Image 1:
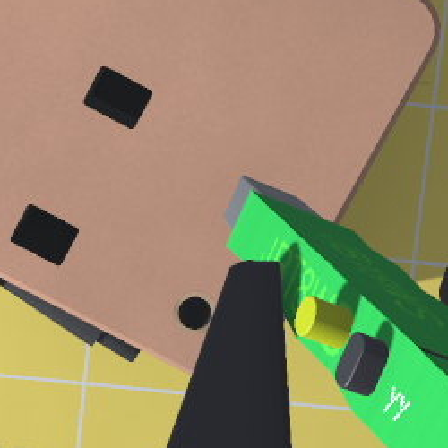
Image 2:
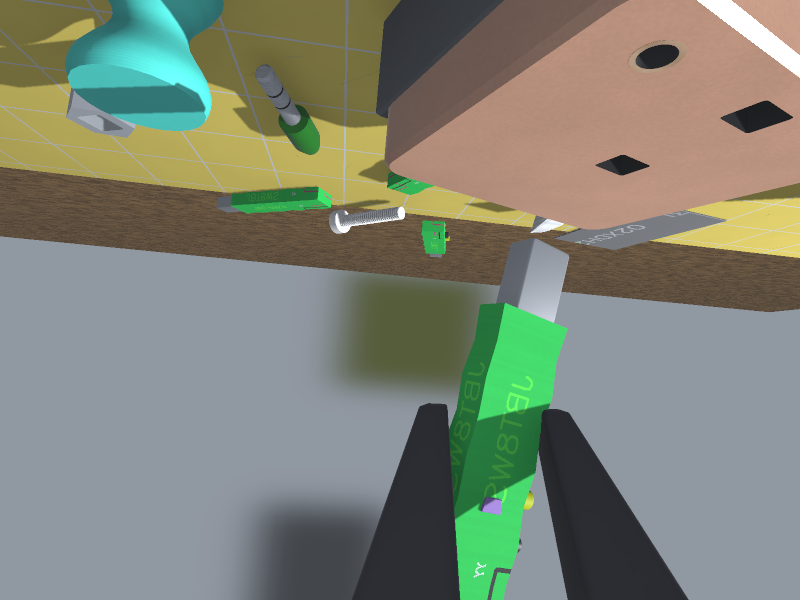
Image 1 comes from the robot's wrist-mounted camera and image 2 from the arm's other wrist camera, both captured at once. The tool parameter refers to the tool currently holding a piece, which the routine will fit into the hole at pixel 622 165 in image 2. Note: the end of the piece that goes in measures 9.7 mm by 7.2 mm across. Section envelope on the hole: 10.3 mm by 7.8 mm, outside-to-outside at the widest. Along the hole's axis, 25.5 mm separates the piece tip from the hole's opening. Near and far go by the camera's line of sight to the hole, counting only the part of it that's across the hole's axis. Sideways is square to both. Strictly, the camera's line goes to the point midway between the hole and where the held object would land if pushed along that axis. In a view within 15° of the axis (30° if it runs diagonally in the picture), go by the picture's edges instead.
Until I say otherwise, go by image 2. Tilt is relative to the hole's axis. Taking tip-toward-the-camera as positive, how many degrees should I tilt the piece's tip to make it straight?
7 degrees

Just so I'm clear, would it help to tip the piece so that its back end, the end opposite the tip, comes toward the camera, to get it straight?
No

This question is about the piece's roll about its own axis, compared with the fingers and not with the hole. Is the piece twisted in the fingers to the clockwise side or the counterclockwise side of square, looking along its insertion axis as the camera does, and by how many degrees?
the clockwise side, 24 degrees

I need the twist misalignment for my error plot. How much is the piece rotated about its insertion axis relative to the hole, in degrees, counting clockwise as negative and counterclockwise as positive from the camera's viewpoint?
4°

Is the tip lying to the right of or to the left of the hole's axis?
Left

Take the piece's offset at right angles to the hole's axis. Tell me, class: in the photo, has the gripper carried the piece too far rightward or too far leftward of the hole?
It has carried it too far leftward.

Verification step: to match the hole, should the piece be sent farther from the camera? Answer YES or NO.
YES

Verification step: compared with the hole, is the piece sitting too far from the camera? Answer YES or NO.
NO

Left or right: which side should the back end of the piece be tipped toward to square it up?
Right

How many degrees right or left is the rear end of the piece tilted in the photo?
10° left.
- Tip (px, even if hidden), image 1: x=259, y=207
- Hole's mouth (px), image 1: x=117, y=97
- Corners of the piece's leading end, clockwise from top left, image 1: x=241, y=175, x=295, y=197, x=277, y=238, x=222, y=217
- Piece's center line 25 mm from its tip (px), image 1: x=319, y=266
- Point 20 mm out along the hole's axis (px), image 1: x=107, y=111
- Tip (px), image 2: x=540, y=248
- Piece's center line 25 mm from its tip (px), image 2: x=511, y=368
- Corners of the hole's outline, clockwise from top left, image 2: x=593, y=165, x=623, y=154, x=651, y=166, x=621, y=176
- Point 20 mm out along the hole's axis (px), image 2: x=620, y=247
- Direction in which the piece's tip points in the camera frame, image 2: [0.28, -0.94, 0.17]
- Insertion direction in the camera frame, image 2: [0.08, -0.99, 0.13]
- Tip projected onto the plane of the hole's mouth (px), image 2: x=545, y=130
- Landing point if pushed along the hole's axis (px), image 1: x=247, y=173
